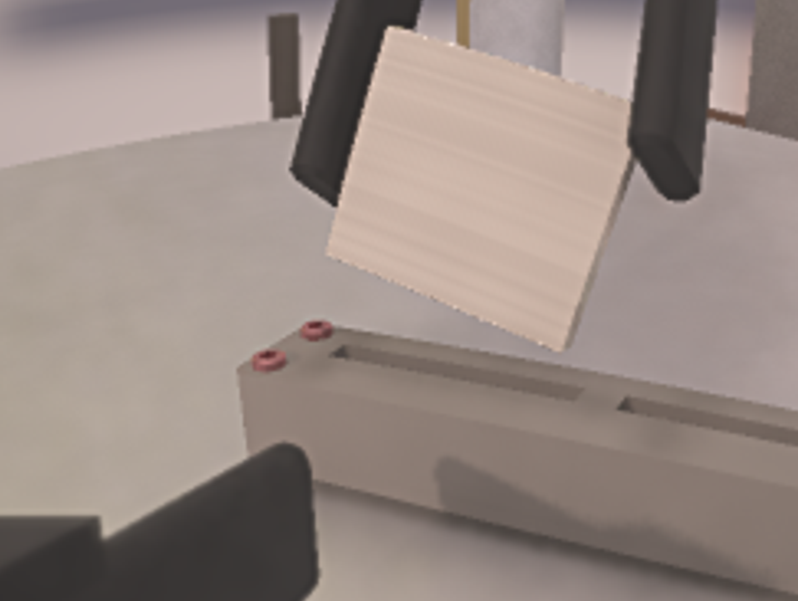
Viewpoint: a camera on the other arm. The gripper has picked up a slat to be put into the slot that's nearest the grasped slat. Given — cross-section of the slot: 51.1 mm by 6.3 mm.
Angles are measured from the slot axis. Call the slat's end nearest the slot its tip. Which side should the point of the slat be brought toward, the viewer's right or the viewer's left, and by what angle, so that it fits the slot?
The viewer's right, 16.2°
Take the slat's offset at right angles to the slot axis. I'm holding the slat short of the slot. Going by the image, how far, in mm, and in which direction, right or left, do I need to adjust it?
1.2 mm, right
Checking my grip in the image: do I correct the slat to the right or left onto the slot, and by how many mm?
Right, 1.2 mm
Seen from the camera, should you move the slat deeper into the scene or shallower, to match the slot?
Shallower
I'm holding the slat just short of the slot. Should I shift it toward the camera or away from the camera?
I should shift it toward the camera.
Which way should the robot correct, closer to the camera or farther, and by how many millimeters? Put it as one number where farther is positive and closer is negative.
-2.7 mm
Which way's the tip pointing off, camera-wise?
Toward the camera.
